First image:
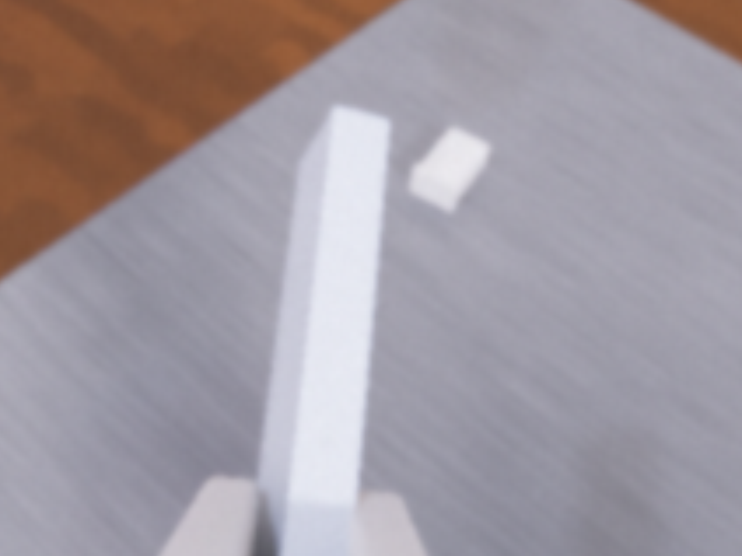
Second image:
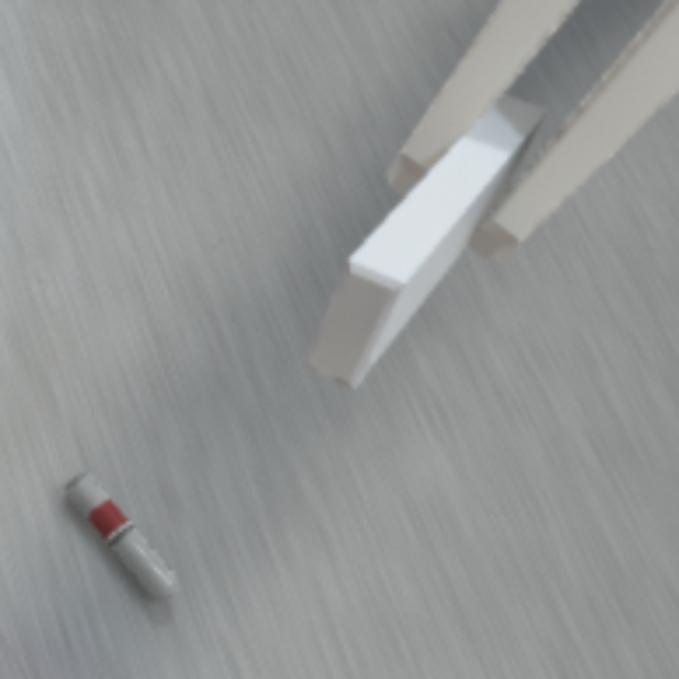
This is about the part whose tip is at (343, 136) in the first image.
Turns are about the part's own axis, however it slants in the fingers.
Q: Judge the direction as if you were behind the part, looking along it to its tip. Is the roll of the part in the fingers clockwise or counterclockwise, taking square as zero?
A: clockwise
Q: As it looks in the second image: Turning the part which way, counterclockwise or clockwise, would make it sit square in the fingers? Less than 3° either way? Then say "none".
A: clockwise
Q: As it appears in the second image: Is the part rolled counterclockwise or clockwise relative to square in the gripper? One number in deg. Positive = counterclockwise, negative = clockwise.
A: 15
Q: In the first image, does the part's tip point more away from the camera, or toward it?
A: away
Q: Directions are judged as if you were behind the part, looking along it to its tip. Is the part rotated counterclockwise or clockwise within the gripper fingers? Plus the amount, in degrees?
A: clockwise, 15°
